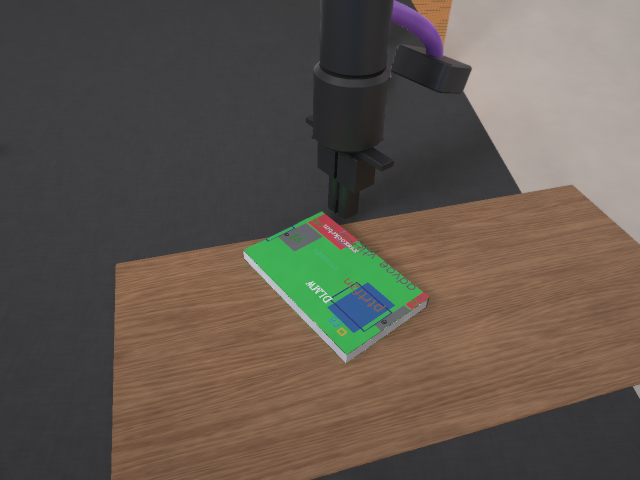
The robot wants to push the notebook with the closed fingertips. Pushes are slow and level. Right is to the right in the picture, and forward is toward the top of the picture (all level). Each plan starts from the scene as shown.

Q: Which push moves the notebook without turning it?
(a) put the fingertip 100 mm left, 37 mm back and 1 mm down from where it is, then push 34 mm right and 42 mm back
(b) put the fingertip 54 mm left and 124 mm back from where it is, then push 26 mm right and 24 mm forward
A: (b)

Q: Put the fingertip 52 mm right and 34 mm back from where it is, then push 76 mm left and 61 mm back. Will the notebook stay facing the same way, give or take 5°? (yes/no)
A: yes

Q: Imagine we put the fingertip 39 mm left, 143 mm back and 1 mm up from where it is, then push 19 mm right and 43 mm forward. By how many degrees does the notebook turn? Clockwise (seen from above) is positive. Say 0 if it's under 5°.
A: 0

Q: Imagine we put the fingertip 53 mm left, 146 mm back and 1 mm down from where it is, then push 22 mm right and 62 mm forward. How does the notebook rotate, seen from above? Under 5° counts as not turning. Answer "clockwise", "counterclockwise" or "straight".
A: clockwise

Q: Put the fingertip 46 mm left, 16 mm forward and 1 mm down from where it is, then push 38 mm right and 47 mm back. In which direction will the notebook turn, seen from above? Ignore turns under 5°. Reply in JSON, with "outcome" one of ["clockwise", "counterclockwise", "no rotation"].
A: {"outcome": "clockwise"}

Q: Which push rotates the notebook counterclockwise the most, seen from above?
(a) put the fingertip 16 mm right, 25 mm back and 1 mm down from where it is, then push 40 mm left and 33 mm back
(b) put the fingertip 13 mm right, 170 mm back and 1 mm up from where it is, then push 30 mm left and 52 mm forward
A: (a)

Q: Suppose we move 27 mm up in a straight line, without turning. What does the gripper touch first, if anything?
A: Nothing

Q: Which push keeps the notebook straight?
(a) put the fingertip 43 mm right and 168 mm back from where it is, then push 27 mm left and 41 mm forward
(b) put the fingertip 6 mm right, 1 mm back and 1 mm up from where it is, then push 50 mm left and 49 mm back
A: (a)

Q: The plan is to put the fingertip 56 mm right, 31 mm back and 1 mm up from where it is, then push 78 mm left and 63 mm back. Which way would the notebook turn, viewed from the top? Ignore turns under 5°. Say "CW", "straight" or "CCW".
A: straight

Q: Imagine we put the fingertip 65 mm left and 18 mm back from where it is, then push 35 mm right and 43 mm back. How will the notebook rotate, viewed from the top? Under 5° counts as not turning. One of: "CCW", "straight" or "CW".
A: straight
